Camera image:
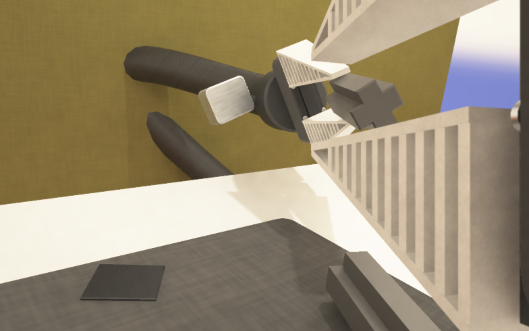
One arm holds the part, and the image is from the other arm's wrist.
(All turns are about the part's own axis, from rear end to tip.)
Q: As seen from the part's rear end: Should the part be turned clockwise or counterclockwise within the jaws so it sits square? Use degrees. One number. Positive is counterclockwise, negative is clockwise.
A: 10
